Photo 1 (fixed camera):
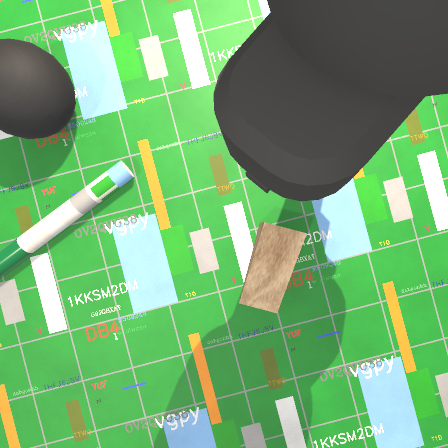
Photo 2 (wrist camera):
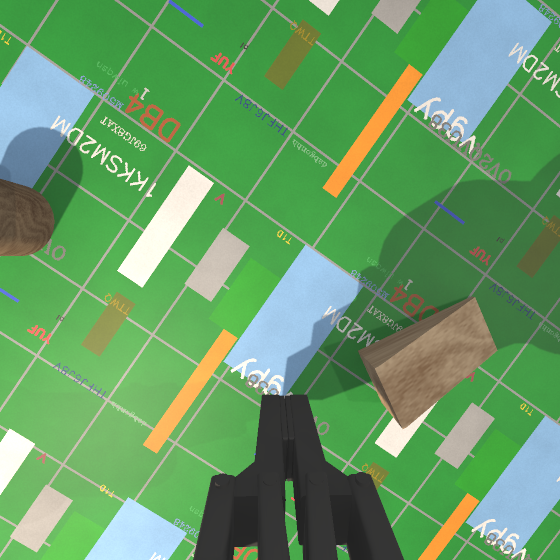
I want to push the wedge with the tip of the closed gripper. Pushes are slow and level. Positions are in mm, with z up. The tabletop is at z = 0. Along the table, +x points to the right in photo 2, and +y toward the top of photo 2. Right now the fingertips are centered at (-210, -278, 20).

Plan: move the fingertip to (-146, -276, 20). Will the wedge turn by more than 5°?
Yes.

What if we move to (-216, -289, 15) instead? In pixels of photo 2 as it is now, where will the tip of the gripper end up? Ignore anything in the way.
(272, 432)

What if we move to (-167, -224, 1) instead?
(365, 295)
